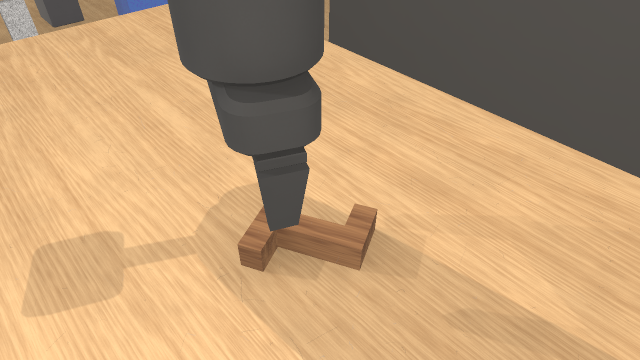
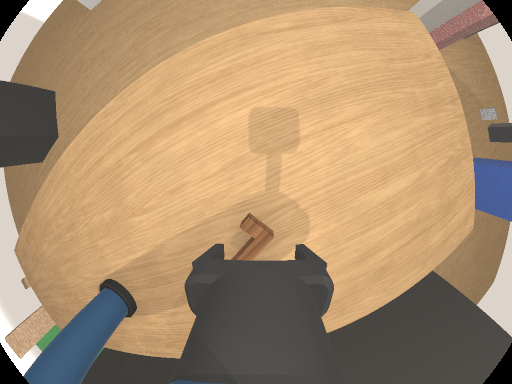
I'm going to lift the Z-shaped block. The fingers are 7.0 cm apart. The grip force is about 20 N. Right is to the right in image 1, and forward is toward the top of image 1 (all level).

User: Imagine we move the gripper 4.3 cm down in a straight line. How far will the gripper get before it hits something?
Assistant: All the way
